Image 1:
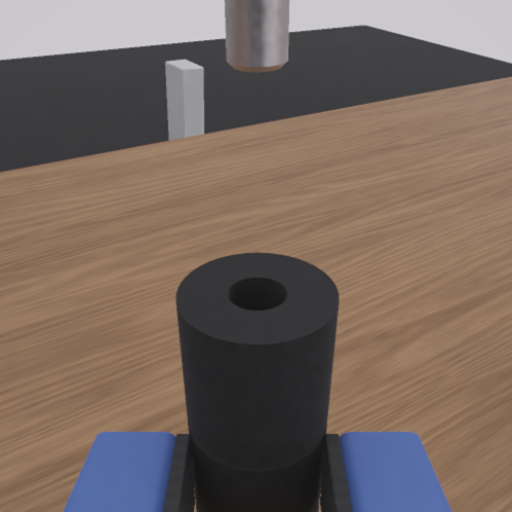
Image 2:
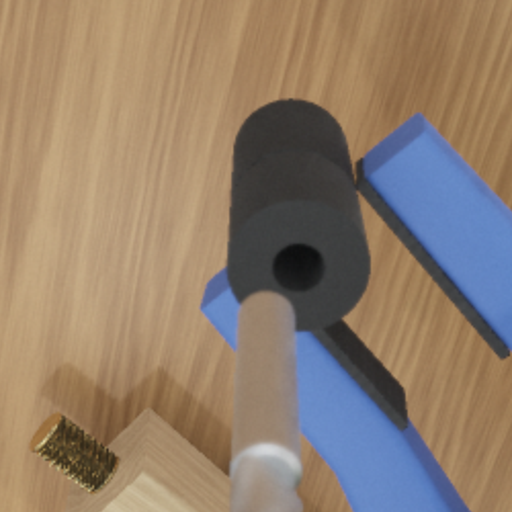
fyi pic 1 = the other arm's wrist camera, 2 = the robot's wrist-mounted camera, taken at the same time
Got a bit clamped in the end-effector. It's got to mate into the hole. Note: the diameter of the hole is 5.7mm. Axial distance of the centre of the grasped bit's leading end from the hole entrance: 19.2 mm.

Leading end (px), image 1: x=257, y=66
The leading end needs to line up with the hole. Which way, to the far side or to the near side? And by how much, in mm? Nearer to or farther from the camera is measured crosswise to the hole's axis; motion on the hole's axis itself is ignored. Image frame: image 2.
4 mm to the far side
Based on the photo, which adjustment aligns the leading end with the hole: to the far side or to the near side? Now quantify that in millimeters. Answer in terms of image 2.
4 mm to the far side
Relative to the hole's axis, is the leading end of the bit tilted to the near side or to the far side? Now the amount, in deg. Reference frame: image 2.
0.1 degrees to the near side
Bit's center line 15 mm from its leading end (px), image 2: x=266, y=400
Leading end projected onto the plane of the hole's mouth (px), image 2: x=265, y=232
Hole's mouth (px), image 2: x=298, y=268
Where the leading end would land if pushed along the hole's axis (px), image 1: x=257, y=263
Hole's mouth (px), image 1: x=257, y=293
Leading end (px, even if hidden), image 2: x=266, y=314
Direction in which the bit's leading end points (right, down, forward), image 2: [-0.02, -0.49, 0.87]
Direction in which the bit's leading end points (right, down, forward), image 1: [0.01, 0.82, 0.58]
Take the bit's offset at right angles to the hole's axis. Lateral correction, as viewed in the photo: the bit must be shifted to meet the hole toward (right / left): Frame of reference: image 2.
Right
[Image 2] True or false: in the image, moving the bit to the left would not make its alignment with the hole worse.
False
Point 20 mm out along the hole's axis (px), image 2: x=305, y=358
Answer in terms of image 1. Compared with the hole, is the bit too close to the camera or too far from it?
Too far
